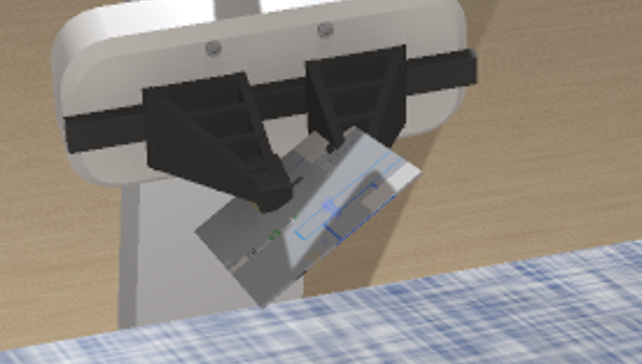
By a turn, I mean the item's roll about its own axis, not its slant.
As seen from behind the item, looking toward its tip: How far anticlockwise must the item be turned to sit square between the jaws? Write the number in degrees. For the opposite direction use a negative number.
30
